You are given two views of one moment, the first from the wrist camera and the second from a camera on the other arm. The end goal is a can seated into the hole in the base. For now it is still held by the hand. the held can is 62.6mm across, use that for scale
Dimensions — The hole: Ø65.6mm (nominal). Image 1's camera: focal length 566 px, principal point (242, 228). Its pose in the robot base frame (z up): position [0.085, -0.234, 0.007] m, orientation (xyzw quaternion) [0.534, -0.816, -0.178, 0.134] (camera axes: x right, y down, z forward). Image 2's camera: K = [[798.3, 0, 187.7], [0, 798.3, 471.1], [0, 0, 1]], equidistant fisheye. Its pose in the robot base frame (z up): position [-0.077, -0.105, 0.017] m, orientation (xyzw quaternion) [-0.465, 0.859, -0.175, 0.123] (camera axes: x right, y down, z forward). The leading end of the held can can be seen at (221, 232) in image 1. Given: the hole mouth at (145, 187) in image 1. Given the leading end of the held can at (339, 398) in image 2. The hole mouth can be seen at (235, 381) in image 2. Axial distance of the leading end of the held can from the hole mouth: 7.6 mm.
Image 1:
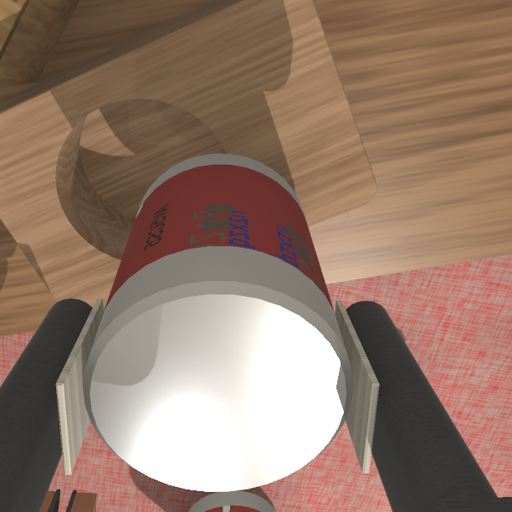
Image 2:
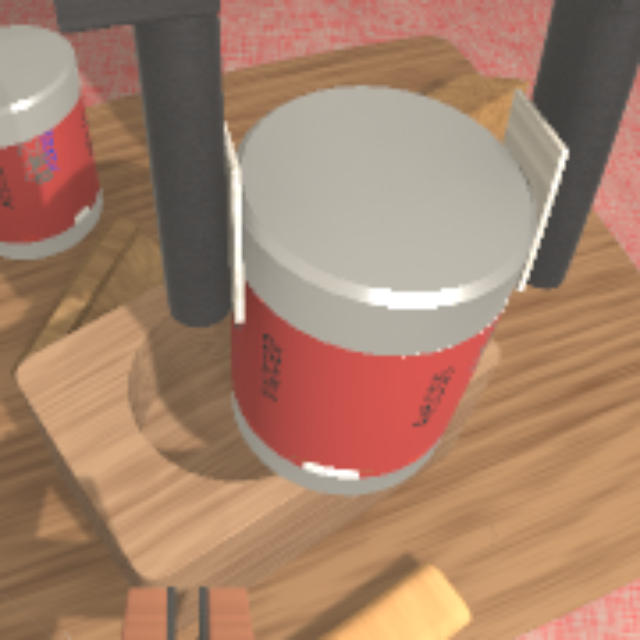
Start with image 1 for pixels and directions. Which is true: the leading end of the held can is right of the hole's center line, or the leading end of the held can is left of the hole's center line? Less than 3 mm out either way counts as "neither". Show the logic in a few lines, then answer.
Leading end at (221, 232), hole at (145, 187)
Gap along the axis ≈ 7.6 mm
Pushed straight in, it lands at (221, 223)
Its miss has a component of 80.3 px right
Scale that way ≈ 2.67 px/mm
Offset = 80.3 / 2.67 = 30.1 mm
=> right
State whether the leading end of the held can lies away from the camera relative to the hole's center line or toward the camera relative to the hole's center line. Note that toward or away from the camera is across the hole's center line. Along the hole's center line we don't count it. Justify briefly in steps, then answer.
Image 1: leading end at (221, 232), hole at (145, 187)
Image 2: leading end at (339, 398), hole at (235, 381)
Let g be the gap along the axis, d the offset away from image 1's camera, and s the offset to the right in image 1
s ≈ 30.0 mm
In image 1 it looks 6.8 mm out along the axis: 0.39 g + 0.91 d - 0.17 s = 6.8
In image 2 it looks -4.2 mm out along the axis: 0.52 g - 0.86 d + 0.01 s = -4.2
Solving: g = 7.6 mm, d = 9.8 mm
=> away
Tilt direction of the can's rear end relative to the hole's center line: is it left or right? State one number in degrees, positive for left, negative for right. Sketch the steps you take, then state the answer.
Leading end at (221, 232)
50 mm back along its center line: (220, 308)
If it were straight, that would be at (220, 308)
The difference has a component of 0.0 px left
At about 3.43 px/mm, that's 0.0 / 3.43 = 0.0 mm
Its rear end leans asin(0.0 / 50) = 0° that way
=> 0
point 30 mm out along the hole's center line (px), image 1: (134, 221)
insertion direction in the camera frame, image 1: [-0.03, -0.43, 0.90]
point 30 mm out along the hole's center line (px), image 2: (236, 324)
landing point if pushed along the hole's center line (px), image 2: (336, 410)
